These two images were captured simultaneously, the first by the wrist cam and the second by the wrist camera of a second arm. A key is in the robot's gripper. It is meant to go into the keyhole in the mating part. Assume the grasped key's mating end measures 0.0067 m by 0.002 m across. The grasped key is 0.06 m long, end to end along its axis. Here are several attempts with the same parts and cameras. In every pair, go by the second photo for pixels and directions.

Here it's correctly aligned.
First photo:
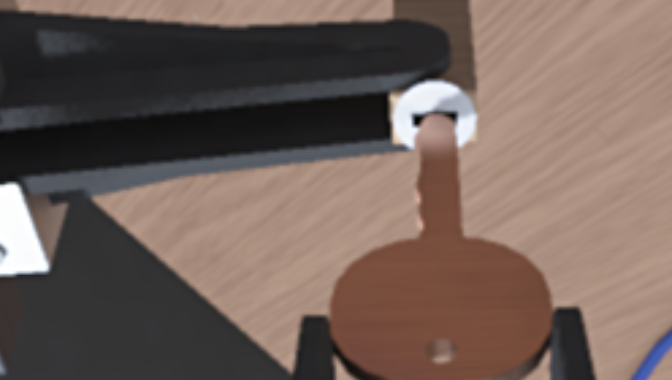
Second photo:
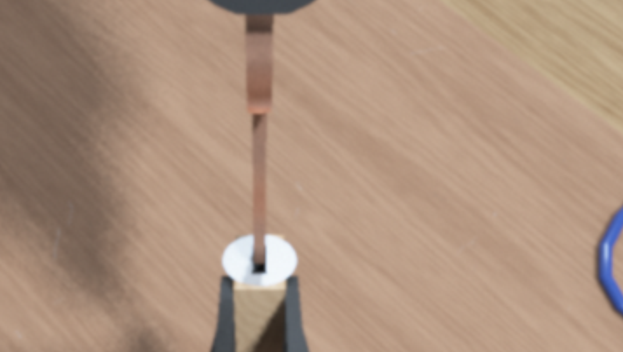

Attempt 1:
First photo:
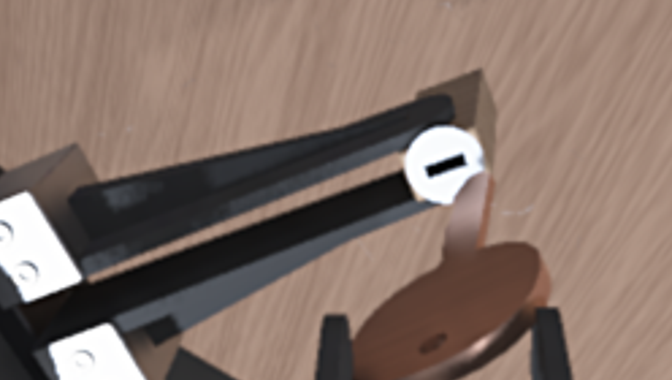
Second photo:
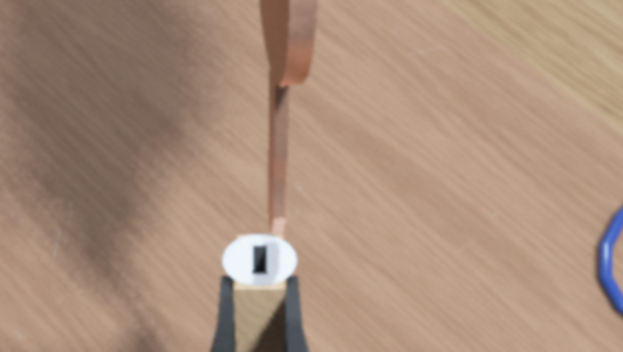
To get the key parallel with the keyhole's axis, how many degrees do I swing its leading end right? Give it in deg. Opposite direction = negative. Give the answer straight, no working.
0
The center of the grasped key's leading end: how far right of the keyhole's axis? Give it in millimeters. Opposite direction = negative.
2.8
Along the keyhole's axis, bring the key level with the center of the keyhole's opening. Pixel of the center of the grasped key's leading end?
[275, 242]

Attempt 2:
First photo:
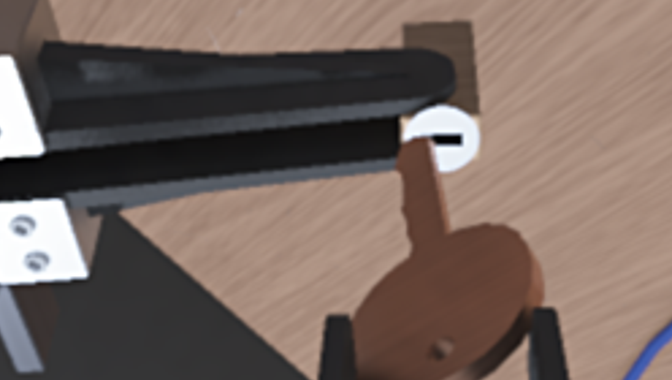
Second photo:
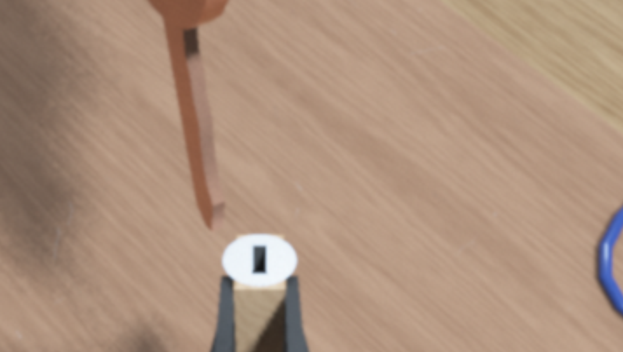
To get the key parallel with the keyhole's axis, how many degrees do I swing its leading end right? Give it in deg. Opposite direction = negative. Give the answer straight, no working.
-5
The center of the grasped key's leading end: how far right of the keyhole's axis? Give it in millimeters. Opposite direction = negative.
-7.4
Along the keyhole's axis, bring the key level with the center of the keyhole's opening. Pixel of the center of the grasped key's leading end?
[217, 279]

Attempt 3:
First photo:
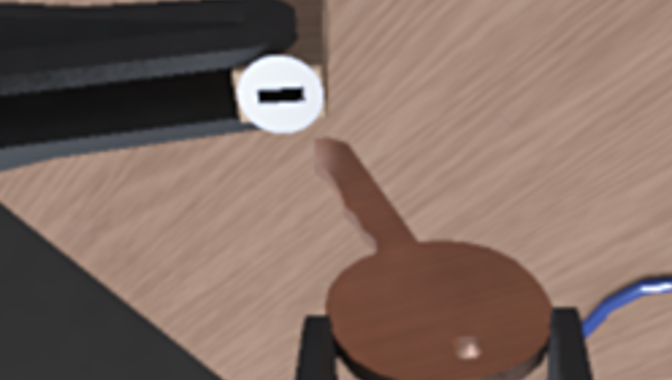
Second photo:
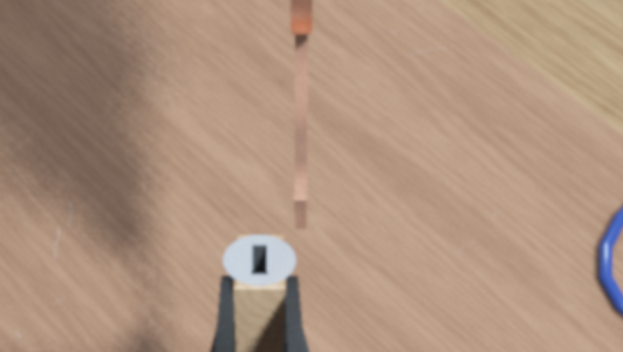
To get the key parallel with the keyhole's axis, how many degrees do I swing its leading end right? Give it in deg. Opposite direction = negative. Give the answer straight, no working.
-2
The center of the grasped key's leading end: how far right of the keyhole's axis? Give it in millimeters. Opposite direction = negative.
7.1
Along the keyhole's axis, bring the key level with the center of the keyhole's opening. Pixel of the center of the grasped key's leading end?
[299, 238]
